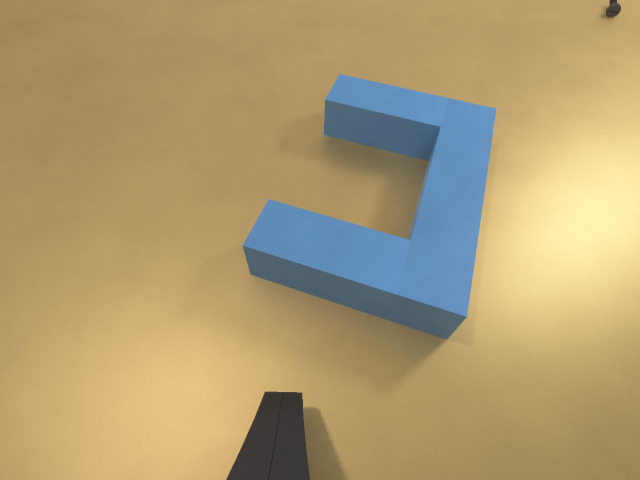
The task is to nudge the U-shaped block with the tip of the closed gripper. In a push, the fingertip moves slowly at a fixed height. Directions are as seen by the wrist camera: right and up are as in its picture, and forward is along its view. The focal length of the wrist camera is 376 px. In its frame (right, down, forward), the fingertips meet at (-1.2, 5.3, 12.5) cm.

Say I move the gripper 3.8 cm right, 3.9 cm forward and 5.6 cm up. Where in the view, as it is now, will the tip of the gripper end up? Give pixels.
(378, 233)

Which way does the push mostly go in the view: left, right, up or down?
up

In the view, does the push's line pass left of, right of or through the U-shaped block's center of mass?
Through it

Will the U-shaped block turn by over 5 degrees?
No.
